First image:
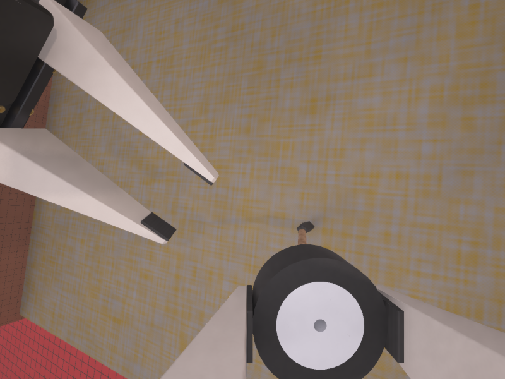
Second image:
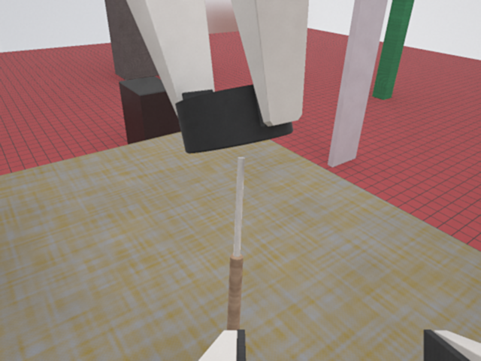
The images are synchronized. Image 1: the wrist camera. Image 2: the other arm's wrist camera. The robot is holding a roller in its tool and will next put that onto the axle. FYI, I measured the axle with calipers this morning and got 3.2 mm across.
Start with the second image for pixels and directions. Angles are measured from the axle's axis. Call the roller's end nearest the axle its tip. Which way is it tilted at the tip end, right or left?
right

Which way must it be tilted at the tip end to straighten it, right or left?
left

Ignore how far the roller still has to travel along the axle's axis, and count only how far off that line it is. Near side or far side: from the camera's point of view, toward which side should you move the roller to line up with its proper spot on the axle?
Near side

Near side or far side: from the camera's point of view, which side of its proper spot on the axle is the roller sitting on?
Far side

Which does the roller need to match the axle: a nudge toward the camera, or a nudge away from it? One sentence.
It needs a nudge toward the camera.

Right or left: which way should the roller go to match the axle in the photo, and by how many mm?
Right, 1.1 mm

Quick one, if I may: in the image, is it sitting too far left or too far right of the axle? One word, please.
left

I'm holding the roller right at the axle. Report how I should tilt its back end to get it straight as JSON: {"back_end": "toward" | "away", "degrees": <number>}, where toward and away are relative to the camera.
{"back_end": "toward", "degrees": 5}

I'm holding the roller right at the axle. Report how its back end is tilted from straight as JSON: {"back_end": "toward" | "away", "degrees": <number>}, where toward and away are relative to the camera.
{"back_end": "away", "degrees": 5}

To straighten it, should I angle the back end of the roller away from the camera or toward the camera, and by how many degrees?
Toward the camera, 5 degrees
